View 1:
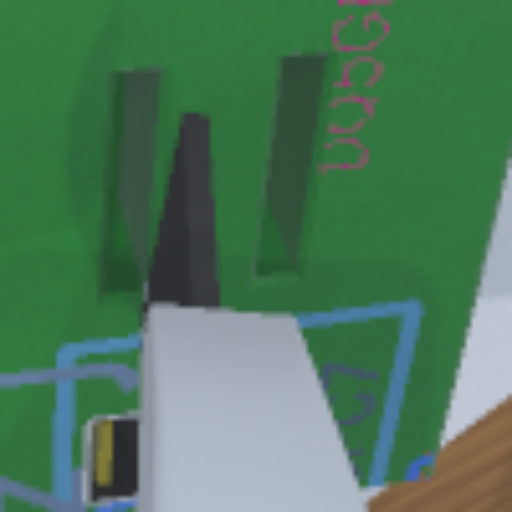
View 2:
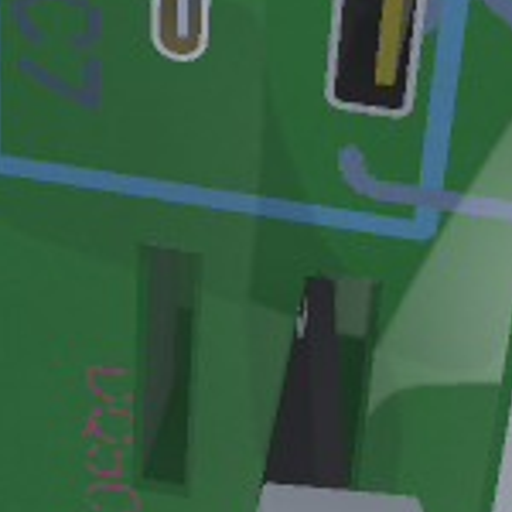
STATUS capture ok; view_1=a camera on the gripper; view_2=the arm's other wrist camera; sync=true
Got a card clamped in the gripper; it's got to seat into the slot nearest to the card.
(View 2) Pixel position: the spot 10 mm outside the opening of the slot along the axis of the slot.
[315, 492]
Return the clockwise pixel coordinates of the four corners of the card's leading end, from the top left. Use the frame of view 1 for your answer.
[183, 110], [208, 113], [163, 314], [139, 312]
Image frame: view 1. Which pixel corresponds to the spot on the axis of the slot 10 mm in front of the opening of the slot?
[157, 275]
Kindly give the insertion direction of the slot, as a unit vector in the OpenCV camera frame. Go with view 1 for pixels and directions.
[-0.25, -0.57, 0.78]
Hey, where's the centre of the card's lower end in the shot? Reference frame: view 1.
[172, 218]
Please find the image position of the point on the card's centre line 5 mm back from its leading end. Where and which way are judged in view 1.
[174, 259]
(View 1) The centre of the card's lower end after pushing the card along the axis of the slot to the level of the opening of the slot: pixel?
[168, 206]
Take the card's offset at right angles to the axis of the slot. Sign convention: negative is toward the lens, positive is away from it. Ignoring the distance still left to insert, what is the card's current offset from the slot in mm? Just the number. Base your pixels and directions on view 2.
-2
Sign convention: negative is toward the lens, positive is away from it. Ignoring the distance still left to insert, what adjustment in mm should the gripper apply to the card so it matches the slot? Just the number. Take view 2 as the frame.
2
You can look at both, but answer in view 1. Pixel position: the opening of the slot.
[132, 192]
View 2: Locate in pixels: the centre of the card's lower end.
[294, 390]
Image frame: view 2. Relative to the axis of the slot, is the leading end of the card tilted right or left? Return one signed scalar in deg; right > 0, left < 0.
-11
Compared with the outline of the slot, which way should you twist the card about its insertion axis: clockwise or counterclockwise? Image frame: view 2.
Twist it counterclockwise.
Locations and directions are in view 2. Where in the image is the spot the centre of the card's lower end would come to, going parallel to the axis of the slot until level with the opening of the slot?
[297, 378]
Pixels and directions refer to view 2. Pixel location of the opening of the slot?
[335, 404]
